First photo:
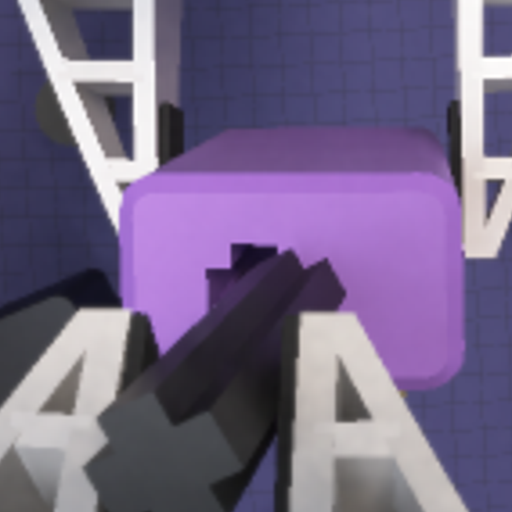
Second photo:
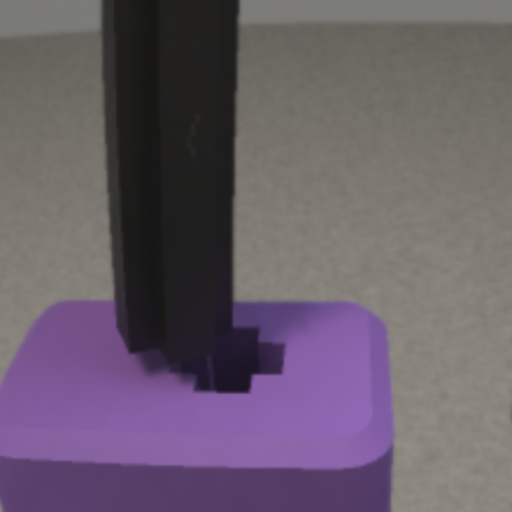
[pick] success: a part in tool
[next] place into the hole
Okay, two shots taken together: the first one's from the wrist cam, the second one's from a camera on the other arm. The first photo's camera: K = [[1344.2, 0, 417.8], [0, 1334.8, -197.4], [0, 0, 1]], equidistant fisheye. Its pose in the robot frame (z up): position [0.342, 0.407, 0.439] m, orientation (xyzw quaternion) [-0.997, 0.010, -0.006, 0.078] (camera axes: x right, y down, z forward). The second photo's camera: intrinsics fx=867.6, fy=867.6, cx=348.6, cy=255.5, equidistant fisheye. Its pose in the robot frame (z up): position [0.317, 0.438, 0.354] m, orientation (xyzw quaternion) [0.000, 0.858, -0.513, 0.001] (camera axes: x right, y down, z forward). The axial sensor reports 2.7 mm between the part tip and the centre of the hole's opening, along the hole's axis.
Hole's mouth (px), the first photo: (255, 291)
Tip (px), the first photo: (296, 296)
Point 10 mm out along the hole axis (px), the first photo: (242, 312)
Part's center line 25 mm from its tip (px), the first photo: (245, 362)
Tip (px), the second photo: (174, 330)
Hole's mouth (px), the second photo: (228, 358)
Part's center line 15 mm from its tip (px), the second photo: (169, 156)
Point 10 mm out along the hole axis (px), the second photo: (218, 250)
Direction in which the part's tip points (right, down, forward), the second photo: [-0.07, 0.88, 0.48]
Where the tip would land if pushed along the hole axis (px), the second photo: (178, 357)
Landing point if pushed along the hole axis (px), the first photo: (298, 290)
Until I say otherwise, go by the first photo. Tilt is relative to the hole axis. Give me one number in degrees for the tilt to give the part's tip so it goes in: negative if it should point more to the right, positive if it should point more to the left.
+4°
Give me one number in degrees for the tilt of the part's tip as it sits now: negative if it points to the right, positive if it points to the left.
-4°
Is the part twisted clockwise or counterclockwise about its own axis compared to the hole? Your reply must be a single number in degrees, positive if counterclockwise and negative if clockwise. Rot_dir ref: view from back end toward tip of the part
28
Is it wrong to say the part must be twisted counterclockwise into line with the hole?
Yes
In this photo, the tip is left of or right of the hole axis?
Right
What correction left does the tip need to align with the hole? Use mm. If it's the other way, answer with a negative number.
4.2
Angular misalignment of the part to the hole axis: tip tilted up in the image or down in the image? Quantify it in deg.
0°
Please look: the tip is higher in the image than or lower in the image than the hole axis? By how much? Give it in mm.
0.2 mm higher
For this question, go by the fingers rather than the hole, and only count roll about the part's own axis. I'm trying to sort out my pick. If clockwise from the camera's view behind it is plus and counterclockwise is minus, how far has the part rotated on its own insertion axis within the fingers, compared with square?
-28°
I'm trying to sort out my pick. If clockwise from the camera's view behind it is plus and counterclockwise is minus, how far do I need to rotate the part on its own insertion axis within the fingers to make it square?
28°
